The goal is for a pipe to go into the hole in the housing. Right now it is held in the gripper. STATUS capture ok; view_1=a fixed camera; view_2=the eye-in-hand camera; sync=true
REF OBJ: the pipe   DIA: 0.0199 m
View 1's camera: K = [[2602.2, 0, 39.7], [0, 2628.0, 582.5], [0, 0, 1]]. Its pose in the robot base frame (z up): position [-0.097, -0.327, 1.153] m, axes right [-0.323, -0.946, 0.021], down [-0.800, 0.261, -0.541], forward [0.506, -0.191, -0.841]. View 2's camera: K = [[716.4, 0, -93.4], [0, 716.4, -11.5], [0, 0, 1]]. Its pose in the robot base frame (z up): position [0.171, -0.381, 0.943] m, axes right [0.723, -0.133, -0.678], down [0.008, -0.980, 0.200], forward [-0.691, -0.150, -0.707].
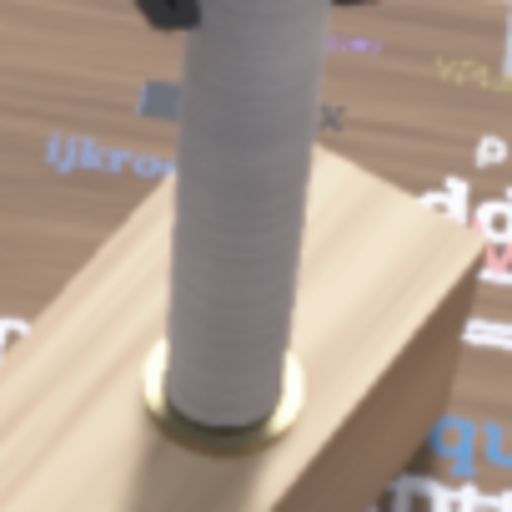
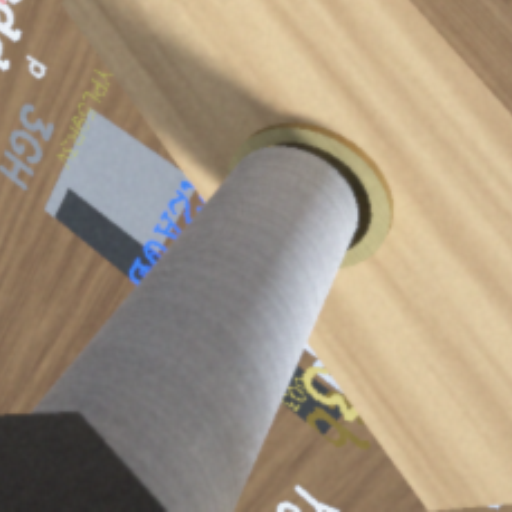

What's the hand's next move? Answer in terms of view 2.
Tilt the pipe's rear end 2.2° to the left, pivoting on its leading end. Move the pipe 1.2 mm to the right. Then slide it straight in.
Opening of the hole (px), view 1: [223, 383]
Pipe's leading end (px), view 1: [224, 378]
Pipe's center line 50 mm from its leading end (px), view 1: [244, 158]
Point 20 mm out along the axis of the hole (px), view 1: [233, 305]
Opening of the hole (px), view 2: [302, 198]
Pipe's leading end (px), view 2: [290, 201]
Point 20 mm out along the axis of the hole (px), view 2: [265, 250]
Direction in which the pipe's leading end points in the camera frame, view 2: [0.65, -0.19, 0.74]
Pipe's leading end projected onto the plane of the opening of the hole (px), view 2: [295, 194]
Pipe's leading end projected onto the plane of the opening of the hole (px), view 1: [223, 389]
